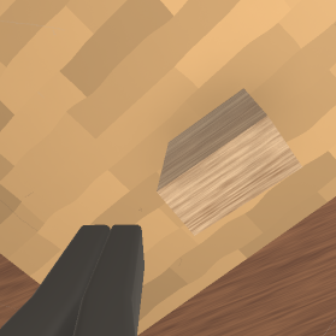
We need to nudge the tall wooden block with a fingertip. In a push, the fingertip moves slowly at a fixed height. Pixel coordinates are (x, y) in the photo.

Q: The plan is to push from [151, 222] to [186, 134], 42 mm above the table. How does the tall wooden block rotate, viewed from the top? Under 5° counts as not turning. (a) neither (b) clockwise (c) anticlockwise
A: b
